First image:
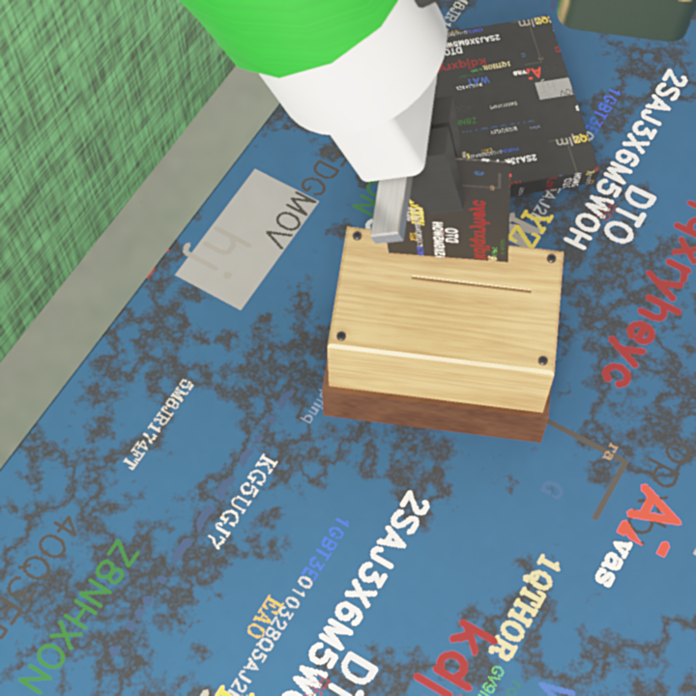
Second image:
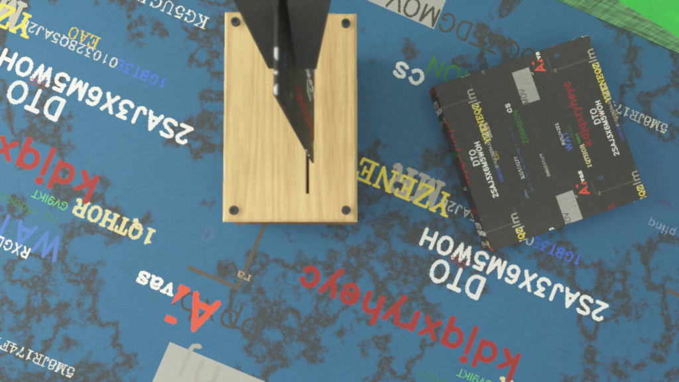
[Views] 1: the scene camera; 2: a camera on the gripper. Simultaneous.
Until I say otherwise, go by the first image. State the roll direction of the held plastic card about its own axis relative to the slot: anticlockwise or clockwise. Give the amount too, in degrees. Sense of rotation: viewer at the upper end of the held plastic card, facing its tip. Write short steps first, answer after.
Across its tip, its midline runs from [391, 252] to [505, 261]
Matched to the slot, that would run from [391, 252] to [505, 261]
So it's rolled about 0°
So: 0°
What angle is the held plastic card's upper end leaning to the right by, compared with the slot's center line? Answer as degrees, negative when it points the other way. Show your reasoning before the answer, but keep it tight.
Tip at [447, 257]
30 mm back along its center line: [445, 225]
If it were straight, that would be at [452, 221]
The difference has a component of 5.6 px to the left
At about 2.34 px/mm, that's 5.6 / 2.34 = 2.4 mm
Its upper end leans asin(2.4 / 30) = 5° that way, so its tip points to the right
So: -5
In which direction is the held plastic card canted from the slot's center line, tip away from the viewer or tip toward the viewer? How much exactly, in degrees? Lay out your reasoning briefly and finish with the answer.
If it were straight, the held plastic card would be seen about 31° from end-on
It's seen about 27° from end-on
Its upper end leans 31 - 27 = 4° toward the viewer, so its tip points away from the viewer
So: 4° away
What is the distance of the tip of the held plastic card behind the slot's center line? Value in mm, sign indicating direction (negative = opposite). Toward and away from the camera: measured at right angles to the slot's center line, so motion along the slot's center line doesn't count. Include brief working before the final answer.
Tip at [447, 257], slot at [471, 284]
Gap along the axis ≈ 16.3 mm
Pushed straight in, it lands at [445, 275]
Its miss has a component of 5.8 px away from the viewer
Scale that way ≈ 1.9 px/mm
Offset = 5.8 / 1.9 = 3.1 mm
So: +3.1
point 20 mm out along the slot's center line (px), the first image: [474, 262]
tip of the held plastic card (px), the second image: [313, 102]
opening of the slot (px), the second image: [307, 136]
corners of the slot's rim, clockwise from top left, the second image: [306, 81], [309, 81], [309, 192], [305, 192]
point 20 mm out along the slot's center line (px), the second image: [305, 128]
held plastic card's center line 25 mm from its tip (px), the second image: [306, 81]
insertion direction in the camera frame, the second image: [-0.03, 0.04, 1.00]
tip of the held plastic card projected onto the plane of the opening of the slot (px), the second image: [314, 111]
